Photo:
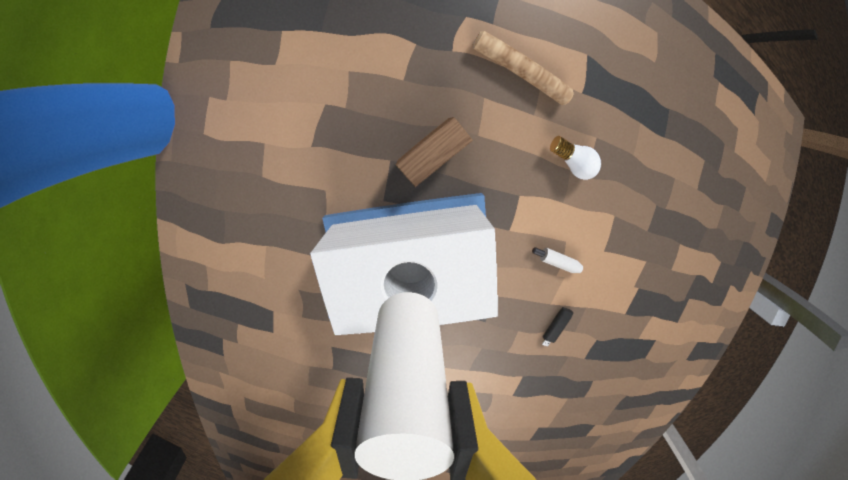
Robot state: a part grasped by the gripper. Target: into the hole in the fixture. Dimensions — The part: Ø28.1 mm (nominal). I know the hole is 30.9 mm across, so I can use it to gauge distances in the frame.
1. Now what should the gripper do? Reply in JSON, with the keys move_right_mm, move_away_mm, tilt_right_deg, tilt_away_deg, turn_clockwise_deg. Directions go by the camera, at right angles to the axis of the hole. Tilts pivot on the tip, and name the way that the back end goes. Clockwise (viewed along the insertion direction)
{"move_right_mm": 0.1, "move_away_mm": 7.6, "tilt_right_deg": 0, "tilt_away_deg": 0, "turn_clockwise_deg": 0}
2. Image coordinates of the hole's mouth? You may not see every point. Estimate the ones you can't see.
(409, 286)
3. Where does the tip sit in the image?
(408, 317)
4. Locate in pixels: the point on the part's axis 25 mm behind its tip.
(407, 351)
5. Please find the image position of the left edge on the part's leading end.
(381, 316)
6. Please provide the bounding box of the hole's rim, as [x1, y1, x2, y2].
[383, 263, 434, 308]
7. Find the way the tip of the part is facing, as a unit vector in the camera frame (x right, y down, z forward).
[0.00, -0.35, 0.94]
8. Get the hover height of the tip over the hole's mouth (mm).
43.7 mm
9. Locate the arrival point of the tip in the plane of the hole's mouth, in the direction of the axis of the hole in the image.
(409, 275)
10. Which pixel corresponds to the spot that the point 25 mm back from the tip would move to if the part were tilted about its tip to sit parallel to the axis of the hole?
(407, 351)
